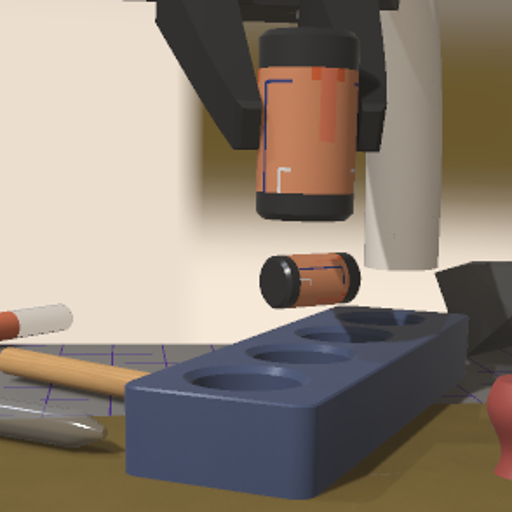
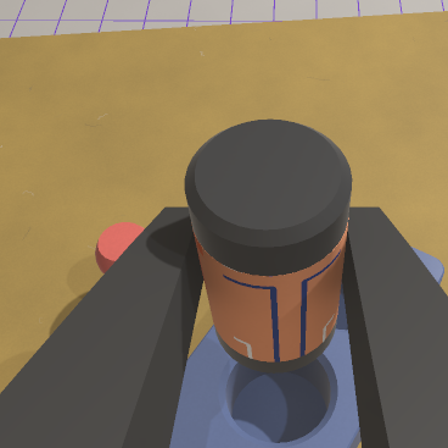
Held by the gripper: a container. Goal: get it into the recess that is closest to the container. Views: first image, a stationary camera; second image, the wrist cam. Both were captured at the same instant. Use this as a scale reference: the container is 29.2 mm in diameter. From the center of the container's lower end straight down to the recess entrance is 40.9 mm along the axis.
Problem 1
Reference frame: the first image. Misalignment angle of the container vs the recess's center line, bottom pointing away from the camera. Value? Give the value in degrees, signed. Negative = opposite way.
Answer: 0
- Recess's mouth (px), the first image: (301, 353)
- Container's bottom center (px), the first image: (304, 219)
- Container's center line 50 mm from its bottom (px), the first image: (309, 43)
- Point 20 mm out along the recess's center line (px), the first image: (303, 288)
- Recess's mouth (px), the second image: (278, 388)
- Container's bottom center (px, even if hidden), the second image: (275, 320)
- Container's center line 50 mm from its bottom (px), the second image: (268, 182)
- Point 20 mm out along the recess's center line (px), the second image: (276, 358)
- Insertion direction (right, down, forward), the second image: [0.00, 0.56, 0.83]
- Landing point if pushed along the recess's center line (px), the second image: (279, 387)
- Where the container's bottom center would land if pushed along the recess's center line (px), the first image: (300, 353)
